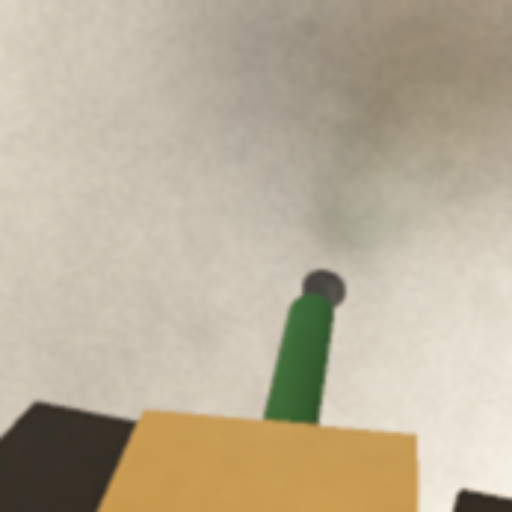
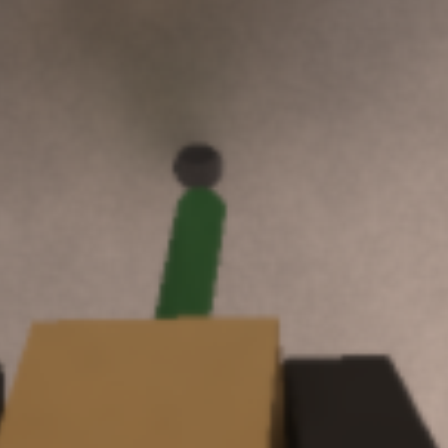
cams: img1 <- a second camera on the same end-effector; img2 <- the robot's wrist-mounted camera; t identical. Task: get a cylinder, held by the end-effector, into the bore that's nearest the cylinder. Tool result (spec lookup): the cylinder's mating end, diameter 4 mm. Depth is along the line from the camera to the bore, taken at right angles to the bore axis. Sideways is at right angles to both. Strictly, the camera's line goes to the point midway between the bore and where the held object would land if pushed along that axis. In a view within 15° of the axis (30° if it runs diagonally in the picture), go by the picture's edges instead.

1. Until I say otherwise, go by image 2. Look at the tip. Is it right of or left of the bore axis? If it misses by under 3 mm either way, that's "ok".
ok
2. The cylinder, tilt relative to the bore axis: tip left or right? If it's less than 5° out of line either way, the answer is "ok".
Right
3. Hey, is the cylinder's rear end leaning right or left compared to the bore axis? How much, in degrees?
6.7° left
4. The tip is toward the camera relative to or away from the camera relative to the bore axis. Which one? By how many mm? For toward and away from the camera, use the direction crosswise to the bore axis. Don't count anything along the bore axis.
1.1 mm away
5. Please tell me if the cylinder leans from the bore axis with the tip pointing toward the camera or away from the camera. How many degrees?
4.4° toward
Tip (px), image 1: (311, 315)
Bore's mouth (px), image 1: (323, 289)
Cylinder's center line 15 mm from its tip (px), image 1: (295, 397)
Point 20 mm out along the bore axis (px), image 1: (274, 405)
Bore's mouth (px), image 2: (198, 167)
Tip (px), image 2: (201, 210)
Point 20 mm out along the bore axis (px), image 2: (207, 257)
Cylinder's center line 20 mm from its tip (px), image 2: (180, 331)
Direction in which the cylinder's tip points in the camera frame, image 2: [0.12, -0.38, 0.92]
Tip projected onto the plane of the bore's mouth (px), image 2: (198, 180)
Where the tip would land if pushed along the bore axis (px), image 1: (326, 279)
